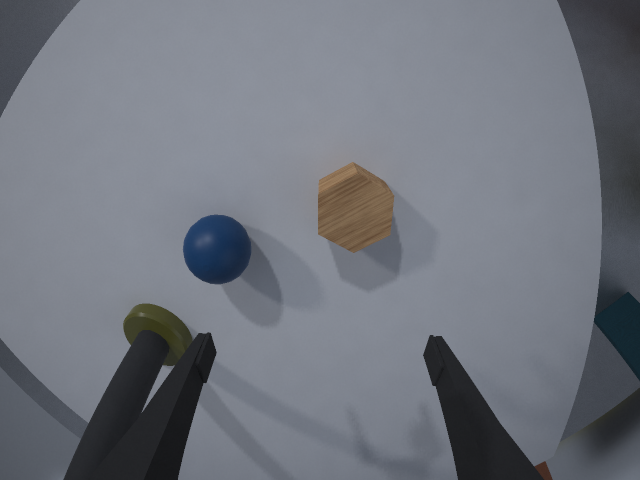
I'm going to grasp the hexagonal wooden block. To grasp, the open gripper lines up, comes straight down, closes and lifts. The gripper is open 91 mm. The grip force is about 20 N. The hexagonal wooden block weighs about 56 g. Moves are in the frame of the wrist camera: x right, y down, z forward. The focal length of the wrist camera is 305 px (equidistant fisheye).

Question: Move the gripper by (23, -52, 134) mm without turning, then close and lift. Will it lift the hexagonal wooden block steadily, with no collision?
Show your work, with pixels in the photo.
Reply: Open fingertips: (293, 230) and (400, 231)
Their height above the table: 10 mm
Way in: clear.
The fingers overlap it by 26 mm from their tips.
They meet a corner or a slope.
That's too steep for friction to hold.
Answer: No

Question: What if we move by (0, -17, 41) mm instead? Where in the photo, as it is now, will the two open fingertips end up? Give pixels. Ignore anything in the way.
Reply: (236, 288) and (403, 290)

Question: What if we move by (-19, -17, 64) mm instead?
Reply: (218, 283) and (363, 286)

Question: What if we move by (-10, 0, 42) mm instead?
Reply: (222, 317) and (384, 321)

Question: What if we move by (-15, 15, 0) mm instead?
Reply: (186, 369) and (390, 378)
